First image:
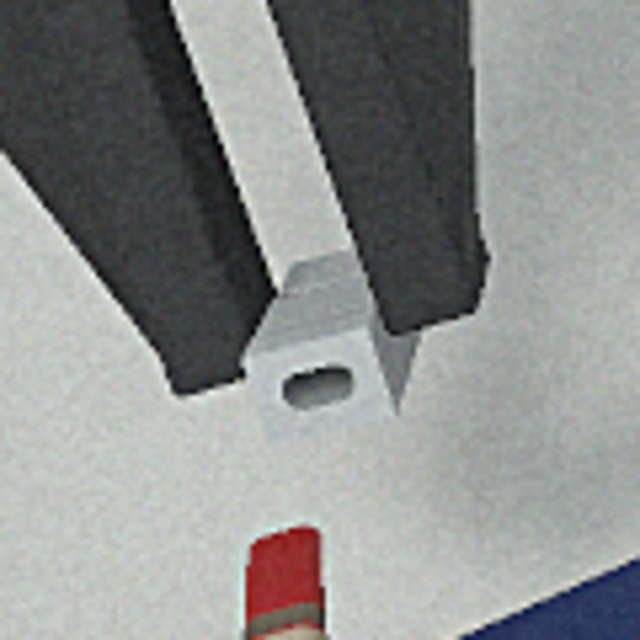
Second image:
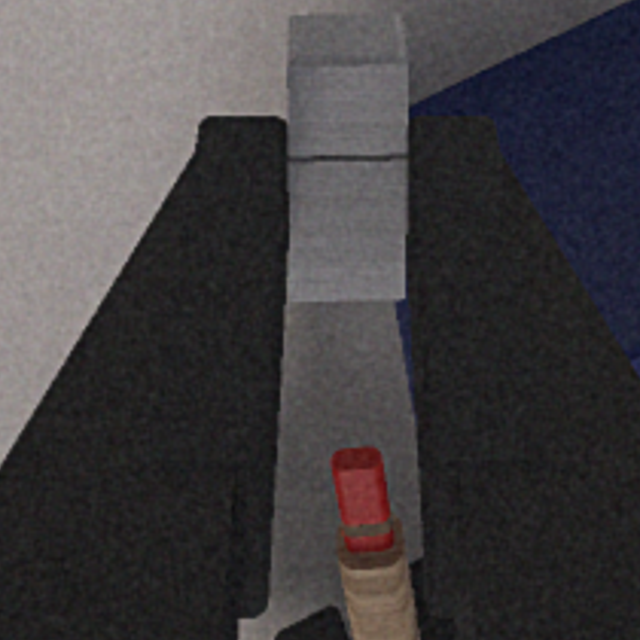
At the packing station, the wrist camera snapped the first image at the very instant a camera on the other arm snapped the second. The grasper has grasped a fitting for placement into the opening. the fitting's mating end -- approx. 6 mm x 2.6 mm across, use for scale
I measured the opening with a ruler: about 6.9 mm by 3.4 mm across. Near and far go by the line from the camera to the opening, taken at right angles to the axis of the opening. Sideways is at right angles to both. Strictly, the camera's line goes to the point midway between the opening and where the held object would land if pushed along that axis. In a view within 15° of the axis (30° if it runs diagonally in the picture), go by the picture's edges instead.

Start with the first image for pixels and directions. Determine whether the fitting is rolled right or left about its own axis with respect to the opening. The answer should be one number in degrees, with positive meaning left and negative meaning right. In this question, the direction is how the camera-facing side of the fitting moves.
0.6

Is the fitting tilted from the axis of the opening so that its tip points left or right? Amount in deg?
left, 11.3 deg

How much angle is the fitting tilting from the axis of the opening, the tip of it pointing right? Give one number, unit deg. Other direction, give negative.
-11.3

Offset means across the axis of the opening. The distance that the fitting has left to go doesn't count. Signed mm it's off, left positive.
-2.3 mm

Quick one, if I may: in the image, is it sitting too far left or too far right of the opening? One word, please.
right

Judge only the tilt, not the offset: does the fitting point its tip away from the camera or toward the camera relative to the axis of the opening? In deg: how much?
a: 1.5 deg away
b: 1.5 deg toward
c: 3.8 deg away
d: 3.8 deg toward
d

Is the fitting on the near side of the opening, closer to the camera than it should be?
No

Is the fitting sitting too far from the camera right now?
Yes
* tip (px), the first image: (285, 544)
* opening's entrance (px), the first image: (318, 387)
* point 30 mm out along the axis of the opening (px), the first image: (258, 529)
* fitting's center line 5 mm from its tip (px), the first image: (284, 582)
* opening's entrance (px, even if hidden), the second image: (346, 268)
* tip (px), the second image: (356, 458)
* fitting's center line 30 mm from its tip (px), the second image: (381, 606)
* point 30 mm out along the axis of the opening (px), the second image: (346, 489)
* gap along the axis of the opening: 28.3 mm
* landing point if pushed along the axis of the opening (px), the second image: (356, 252)
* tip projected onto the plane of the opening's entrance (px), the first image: (338, 408)

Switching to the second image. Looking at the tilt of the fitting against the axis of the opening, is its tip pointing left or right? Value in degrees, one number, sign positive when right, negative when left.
-6.1

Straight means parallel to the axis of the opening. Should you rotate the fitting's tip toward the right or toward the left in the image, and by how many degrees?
Toward the right, 6.1°

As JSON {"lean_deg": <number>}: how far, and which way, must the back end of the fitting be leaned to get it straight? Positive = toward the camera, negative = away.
{"lean_deg": 10.3}

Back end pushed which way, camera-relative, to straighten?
Toward the camera.
